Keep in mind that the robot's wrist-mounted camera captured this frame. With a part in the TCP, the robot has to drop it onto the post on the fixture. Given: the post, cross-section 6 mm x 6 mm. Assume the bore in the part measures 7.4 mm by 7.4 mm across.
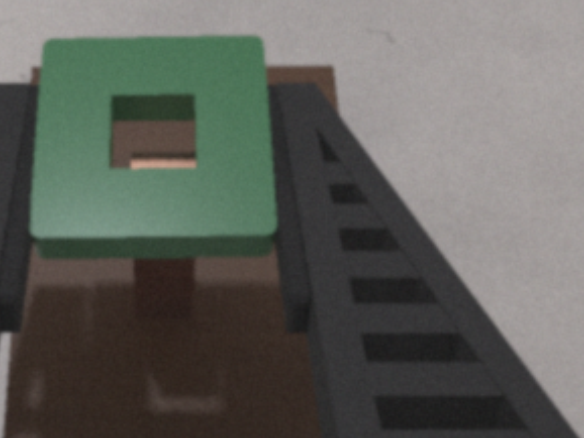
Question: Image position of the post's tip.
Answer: (164, 180)

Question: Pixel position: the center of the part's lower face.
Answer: (154, 156)

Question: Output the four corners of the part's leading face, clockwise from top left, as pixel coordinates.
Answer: (48, 65), (260, 62), (274, 258), (34, 261)

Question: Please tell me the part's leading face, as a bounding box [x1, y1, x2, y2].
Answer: [34, 62, 274, 261]

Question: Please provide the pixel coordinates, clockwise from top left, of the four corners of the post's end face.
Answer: (131, 152), (196, 151), (198, 210), (130, 210)

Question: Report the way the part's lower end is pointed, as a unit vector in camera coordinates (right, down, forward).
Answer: [0.03, 0.58, 0.82]

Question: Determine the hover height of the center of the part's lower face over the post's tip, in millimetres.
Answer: 2.9 mm

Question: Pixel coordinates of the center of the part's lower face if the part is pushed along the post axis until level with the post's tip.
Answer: (154, 172)

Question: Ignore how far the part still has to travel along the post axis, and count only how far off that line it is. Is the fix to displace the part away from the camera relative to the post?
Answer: No

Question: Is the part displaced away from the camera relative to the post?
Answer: Yes

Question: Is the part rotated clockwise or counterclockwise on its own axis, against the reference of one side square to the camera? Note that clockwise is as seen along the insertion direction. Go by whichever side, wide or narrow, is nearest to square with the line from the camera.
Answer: clockwise
